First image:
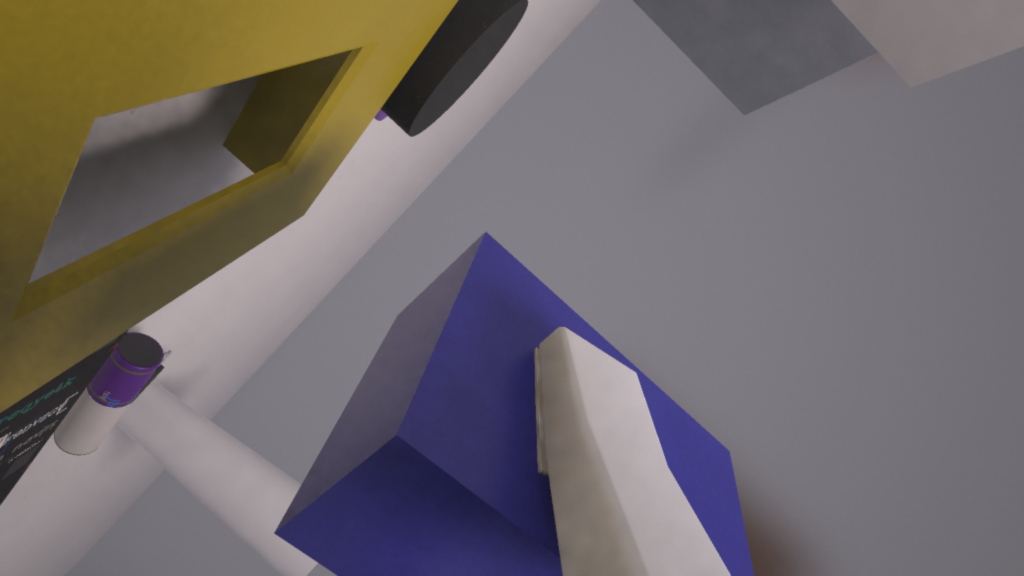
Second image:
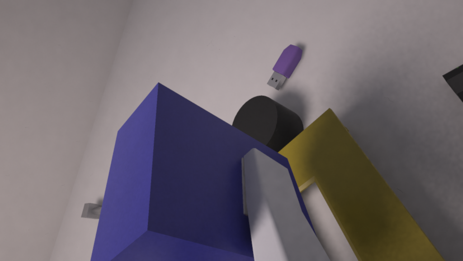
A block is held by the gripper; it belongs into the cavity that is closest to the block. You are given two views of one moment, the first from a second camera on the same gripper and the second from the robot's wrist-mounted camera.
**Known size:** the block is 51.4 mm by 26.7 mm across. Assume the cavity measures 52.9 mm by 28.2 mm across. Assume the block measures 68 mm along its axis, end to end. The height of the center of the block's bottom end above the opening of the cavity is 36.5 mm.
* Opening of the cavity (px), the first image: x=229, y=155
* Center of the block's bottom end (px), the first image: x=397, y=357
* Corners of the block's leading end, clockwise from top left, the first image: x=397, y=315, x=485, y=231, x=396, y=434, x=273, y=533
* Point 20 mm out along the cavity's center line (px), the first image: x=339, y=253
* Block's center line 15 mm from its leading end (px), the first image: x=470, y=415
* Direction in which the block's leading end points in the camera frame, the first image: [-0.73, -0.64, -0.24]
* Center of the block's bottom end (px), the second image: x=280, y=223
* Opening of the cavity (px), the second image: x=315, y=240
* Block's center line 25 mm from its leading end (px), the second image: x=236, y=207
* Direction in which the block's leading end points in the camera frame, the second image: [0.73, 0.42, 0.54]
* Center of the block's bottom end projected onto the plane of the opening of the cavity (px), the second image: x=327, y=232
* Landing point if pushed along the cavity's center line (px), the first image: x=208, y=192
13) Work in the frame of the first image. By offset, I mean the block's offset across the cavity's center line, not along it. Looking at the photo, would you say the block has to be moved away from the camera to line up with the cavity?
No
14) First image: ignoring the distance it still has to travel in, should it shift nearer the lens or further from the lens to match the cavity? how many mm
nearer the lens, 5.0 mm
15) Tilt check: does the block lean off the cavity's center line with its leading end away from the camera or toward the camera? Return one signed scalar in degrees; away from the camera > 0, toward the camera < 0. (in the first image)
-6.6
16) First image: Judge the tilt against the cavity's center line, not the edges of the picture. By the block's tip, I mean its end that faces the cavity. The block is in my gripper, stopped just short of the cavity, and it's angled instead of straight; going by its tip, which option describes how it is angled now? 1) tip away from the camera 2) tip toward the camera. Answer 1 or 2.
2
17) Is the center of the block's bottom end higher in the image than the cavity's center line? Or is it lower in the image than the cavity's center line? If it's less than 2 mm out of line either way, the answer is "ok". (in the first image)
Lower
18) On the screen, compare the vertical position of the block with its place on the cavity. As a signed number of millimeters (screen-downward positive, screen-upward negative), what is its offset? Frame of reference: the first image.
+5.8 mm
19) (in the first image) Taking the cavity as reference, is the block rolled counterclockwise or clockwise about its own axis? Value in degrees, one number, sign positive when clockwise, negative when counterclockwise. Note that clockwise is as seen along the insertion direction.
2.4
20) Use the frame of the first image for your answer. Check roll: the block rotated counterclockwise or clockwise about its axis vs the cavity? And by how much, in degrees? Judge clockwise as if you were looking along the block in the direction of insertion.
2.4° clockwise
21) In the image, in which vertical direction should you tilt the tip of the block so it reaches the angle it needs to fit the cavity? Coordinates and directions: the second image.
Up
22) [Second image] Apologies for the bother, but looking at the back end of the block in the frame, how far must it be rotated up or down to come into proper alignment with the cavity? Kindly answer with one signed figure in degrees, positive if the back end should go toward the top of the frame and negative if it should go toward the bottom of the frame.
-6.8°
